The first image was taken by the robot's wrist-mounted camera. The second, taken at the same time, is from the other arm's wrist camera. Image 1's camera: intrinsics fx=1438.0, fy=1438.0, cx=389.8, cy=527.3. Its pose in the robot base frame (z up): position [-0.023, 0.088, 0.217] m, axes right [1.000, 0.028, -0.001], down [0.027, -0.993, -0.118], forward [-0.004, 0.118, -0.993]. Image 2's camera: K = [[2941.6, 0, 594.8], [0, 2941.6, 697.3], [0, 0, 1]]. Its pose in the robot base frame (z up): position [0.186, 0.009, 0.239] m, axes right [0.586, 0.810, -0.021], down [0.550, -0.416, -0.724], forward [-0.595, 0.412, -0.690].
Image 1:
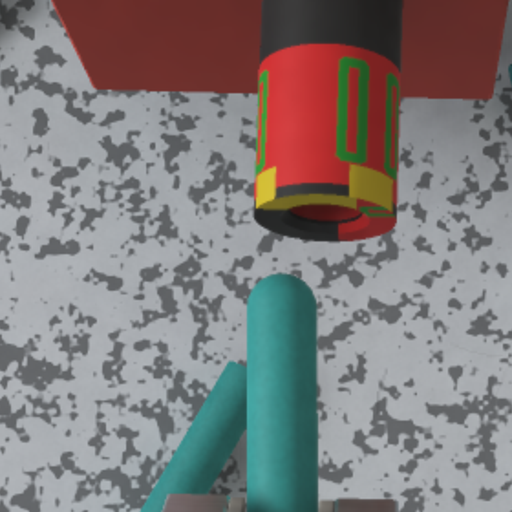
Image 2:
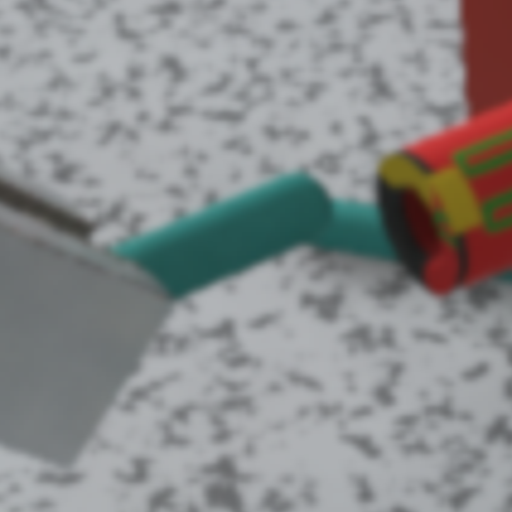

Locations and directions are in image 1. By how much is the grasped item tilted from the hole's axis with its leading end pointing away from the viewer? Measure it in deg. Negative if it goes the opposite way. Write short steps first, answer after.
Leading end at (282,275)
20 mm back along its center line: (282,463)
If it were straight, that would be at (274,463)
The difference has a component of 0.2 px toward the viewer
At about 1.55 px/mm, that's 0.2 / 1.55 = 0.1 mm
Its rear end leans asin(0.1 / 20) = 0° that way
So: 0
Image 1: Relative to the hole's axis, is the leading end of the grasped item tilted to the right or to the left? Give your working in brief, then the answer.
Leading end at (282,275)
20 mm back along its center line: (282,463)
If it were straight, that would be at (274,463)
The difference has a component of 7.4 px to the right
At about 9.7 px/mm, that's 7.4 / 9.7 = 0.8 mm
Its rear end leans asin(0.8 / 20) = 2° that way, so its leading end points to the left
So: Left
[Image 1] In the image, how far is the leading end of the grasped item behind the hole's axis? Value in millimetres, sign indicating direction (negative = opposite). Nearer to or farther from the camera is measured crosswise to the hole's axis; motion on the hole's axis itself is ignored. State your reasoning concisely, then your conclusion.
Image 1: leading end at (282,275), hole at (325,219)
Image 2: leading end at (326,195), hole at (415,225)
Let g be the gap along the axis, d the offset away from image 1's camera, and s the offset to the right in image 1
s ≈ -4.4 mm
In image 1 it looks 6.0 mm out along the axis: 0.95 g + 0.32 d = 6.0
In image 2 it looks -6.2 mm across the axis (down is positive): 0.74 d + 0.68 s = -6.2
Solving: g = 7.8 mm, d = -4.3 mm
So: -4.3
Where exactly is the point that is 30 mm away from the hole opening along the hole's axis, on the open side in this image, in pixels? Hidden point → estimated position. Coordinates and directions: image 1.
(315,491)
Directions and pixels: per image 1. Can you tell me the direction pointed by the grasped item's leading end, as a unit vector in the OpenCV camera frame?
[-0.01, -0.99, 0.12]
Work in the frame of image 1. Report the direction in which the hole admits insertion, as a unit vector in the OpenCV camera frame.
[0.03, -0.99, 0.12]
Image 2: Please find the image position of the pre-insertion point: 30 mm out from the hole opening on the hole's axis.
(162,331)
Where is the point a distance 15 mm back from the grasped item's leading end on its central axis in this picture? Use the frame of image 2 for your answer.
(201,249)
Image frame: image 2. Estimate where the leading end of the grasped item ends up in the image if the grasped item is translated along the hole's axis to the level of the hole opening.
(391,169)
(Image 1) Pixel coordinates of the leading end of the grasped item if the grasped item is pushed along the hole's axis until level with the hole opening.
(284,203)
